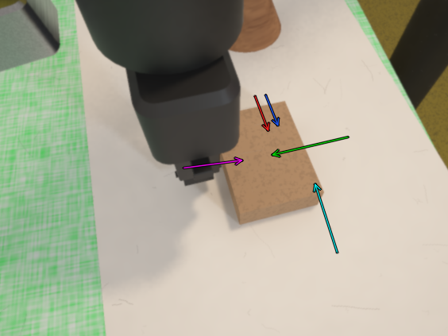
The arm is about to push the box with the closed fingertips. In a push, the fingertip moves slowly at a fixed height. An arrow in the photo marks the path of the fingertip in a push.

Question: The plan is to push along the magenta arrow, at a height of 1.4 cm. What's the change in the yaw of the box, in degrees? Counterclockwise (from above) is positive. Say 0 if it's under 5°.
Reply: 0
